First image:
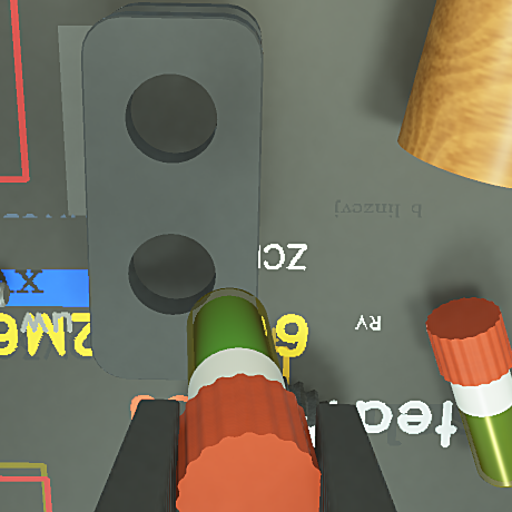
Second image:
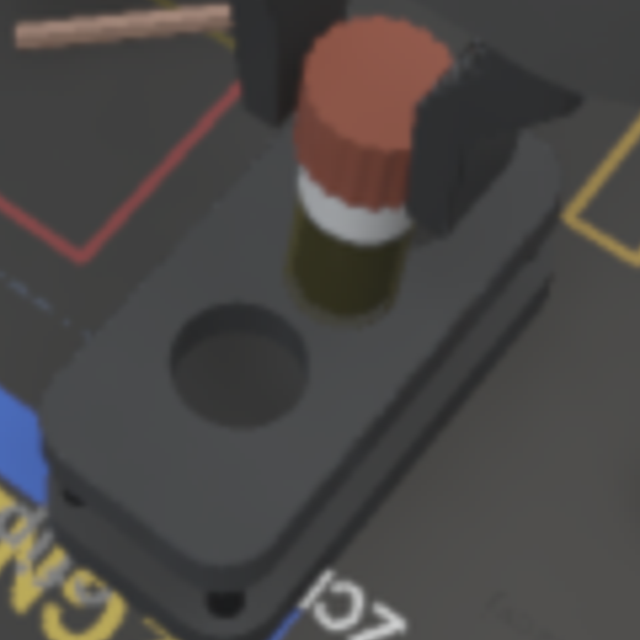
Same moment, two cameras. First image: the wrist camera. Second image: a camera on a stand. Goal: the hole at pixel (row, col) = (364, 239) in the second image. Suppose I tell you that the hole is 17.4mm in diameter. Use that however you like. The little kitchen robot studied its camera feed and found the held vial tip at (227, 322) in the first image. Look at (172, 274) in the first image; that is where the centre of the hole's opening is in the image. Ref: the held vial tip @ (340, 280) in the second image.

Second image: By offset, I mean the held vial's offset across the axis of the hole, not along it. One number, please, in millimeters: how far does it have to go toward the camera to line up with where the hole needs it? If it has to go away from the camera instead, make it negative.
-3.7 mm
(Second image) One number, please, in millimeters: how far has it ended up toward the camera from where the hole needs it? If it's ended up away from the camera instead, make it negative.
+3.7 mm
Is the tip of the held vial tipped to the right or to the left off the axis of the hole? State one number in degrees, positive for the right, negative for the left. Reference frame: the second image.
-5
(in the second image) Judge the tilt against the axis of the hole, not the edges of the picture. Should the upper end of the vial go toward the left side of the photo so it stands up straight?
Yes
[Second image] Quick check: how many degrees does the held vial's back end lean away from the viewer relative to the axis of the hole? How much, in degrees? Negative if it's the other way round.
-2
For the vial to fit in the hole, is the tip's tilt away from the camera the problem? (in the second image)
Yes
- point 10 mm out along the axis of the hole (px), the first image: (166, 298)
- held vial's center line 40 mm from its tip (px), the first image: (249, 491)
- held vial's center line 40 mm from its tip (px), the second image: (382, 88)
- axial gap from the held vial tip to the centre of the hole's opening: 25.9 mm
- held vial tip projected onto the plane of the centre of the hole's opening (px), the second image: (336, 396)
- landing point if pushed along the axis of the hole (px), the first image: (231, 257)
